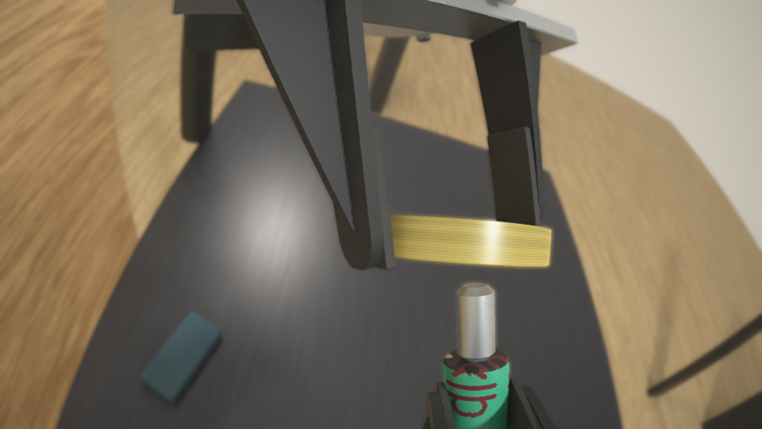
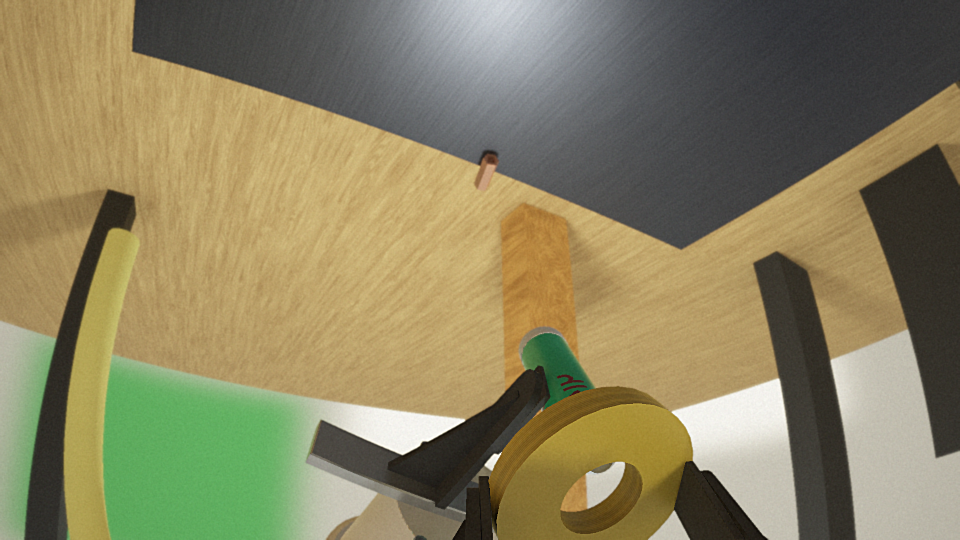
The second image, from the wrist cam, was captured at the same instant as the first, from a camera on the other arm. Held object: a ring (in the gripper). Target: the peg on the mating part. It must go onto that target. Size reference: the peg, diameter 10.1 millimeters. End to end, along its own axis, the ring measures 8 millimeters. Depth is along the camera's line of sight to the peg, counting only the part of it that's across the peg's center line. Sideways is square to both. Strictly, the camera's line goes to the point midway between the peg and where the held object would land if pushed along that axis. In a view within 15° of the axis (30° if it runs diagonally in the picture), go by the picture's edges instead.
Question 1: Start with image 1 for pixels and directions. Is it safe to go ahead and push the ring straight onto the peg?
No. Swing the ring's rear end 7° left and 7° towards the camera, pivoting on its leading end. Move the ring 5.5 mm right. Then push it straight on.
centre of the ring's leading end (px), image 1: (452, 258)
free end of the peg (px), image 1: (475, 284)
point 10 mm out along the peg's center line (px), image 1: (473, 246)
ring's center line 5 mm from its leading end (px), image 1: (453, 238)
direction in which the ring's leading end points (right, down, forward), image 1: [-0.08, 0.99, -0.06]
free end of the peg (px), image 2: (600, 463)
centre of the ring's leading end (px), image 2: (586, 478)
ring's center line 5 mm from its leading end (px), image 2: (596, 490)
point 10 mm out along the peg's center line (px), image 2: (613, 487)
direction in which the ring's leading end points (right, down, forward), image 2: [-0.26, -0.23, 0.94]
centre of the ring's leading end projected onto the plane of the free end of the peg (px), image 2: (578, 460)
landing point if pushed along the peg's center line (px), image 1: (453, 288)

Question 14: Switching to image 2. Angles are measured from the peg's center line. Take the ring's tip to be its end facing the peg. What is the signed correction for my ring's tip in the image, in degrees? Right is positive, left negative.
9°

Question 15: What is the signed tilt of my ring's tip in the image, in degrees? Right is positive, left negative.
-9°
